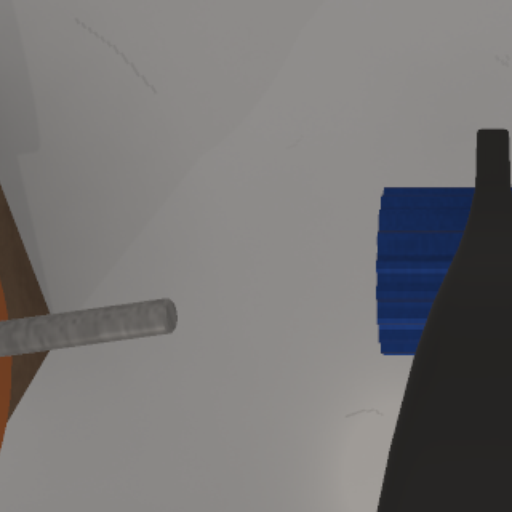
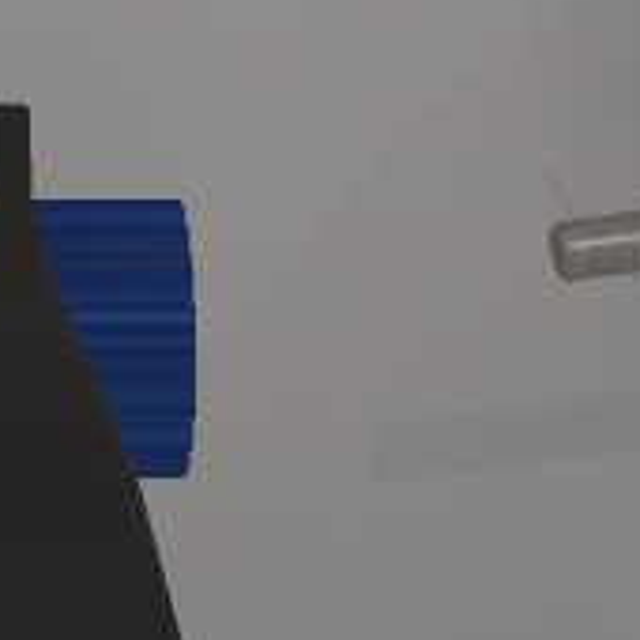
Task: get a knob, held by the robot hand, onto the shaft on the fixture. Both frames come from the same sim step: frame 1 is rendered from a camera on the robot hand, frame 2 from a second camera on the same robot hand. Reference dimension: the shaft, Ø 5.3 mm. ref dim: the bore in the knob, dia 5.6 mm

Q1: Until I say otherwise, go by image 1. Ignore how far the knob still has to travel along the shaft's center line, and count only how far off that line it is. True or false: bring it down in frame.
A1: True

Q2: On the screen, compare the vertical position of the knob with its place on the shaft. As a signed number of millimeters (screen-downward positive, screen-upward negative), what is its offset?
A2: -2.2 mm

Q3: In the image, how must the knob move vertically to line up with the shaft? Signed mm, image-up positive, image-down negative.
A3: -2.2 mm

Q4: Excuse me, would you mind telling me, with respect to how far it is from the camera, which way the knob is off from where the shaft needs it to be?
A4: Too near the camera

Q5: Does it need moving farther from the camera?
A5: Yes.

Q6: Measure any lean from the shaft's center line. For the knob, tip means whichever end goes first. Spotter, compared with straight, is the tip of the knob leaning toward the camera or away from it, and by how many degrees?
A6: Toward the camera, 5°

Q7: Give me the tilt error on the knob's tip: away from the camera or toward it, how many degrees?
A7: Toward the camera, 5°

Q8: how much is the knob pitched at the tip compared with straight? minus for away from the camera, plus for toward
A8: +5°

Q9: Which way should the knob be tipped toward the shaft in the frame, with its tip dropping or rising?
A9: dropping

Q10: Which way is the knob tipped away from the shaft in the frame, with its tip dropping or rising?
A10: rising
